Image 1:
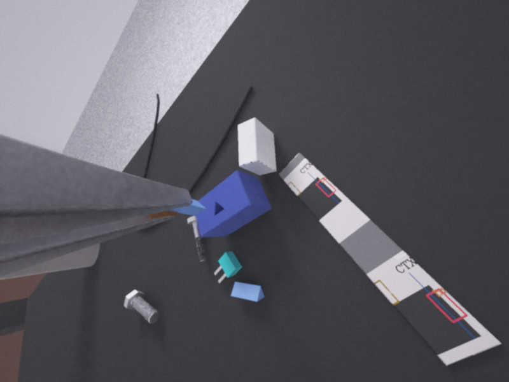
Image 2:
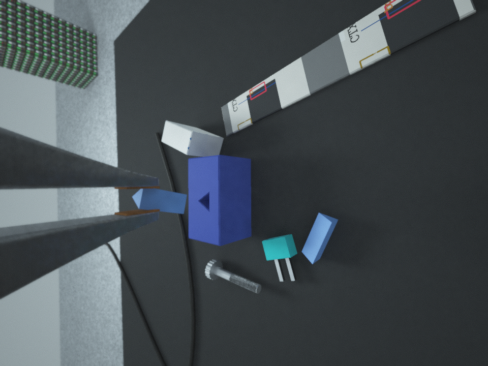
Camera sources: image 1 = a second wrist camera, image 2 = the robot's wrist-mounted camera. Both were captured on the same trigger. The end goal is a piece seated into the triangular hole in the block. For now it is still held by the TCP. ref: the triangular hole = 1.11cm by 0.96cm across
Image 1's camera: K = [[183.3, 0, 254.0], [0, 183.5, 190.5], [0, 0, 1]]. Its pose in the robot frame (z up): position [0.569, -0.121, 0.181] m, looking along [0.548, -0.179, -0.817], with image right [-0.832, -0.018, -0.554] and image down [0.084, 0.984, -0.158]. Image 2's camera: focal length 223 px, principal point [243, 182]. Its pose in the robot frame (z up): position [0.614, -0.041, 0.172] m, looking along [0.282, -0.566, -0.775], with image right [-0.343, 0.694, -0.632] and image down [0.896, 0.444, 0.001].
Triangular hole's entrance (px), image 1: [217, 208]
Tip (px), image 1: [199, 208]
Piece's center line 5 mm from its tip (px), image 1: [194, 207]
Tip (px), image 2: [181, 203]
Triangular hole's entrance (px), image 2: [205, 201]
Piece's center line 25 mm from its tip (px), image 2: [138, 197]
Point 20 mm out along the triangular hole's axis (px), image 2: [178, 203]
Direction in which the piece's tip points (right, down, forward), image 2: [0.62, 0.20, 0.76]
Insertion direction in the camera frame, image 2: [0.63, 0.00, 0.77]
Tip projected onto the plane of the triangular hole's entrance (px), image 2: [206, 201]
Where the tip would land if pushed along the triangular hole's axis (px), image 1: [218, 210]

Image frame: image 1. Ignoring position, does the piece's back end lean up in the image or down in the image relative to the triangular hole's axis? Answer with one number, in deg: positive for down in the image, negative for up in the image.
-6

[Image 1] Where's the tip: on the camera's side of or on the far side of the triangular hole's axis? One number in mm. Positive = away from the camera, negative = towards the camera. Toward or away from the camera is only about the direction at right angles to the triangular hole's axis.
-0.7
